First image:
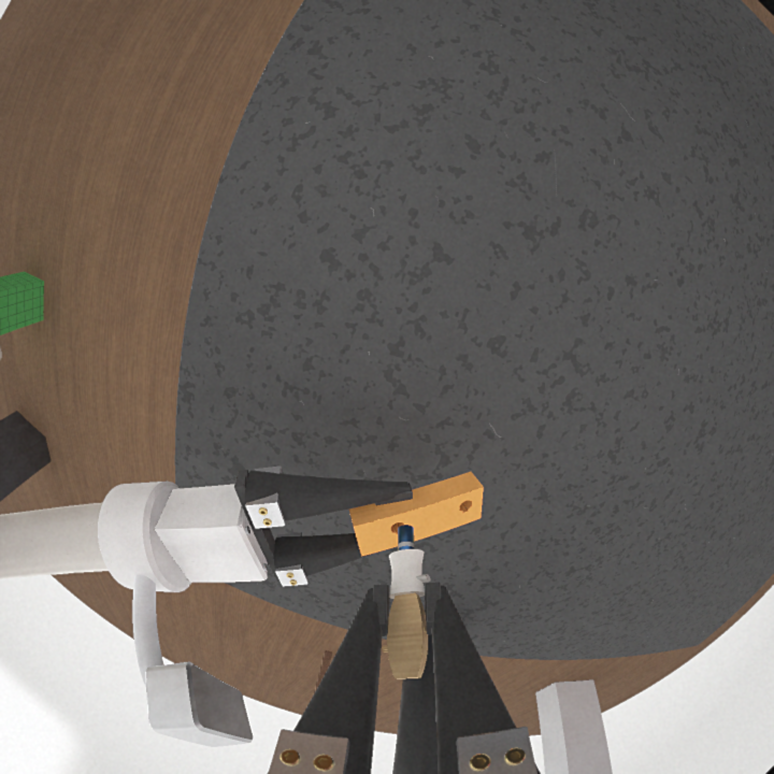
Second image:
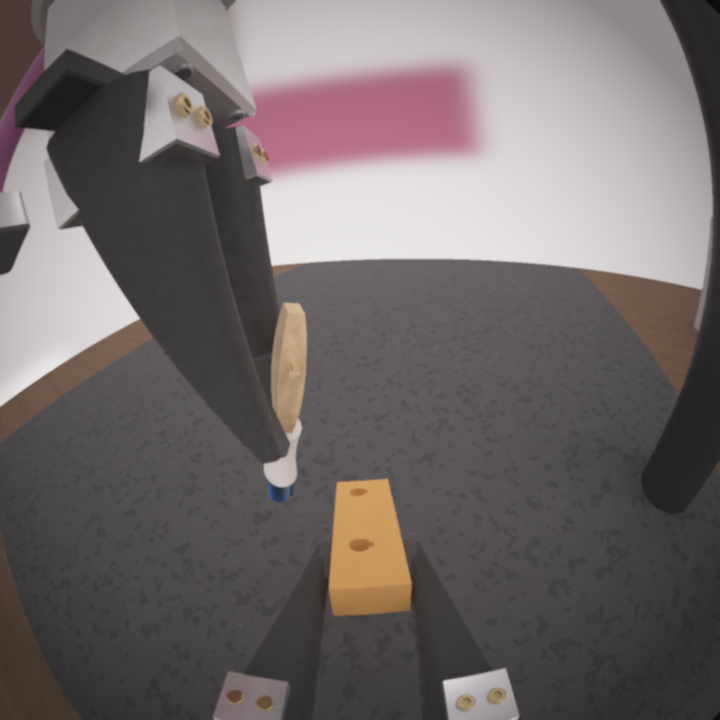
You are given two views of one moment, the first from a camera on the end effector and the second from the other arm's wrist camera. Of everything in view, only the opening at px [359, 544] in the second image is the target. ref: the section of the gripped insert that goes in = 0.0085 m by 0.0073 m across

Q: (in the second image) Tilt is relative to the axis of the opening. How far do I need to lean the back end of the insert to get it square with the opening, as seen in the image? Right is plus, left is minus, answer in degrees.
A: -10°
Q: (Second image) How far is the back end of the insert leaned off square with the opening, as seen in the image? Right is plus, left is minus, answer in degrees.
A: 10°
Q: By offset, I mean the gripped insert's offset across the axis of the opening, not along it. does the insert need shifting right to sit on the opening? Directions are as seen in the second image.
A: yes
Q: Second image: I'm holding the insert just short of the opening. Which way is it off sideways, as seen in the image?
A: Left.
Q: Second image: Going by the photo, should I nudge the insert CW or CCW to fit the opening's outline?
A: Nudge it 19° CW.
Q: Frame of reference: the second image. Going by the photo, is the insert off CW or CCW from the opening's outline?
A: It's off 19° CCW.
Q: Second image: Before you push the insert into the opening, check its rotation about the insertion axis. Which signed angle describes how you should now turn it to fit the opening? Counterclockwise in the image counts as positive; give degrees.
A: -19°
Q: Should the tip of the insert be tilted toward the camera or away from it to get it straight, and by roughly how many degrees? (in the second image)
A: Toward the camera, 20°
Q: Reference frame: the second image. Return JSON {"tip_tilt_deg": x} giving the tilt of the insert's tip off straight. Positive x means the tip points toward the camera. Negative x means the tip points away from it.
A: {"tip_tilt_deg": -20}
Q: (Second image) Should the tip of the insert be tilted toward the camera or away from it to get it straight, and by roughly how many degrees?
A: Toward the camera, 20°
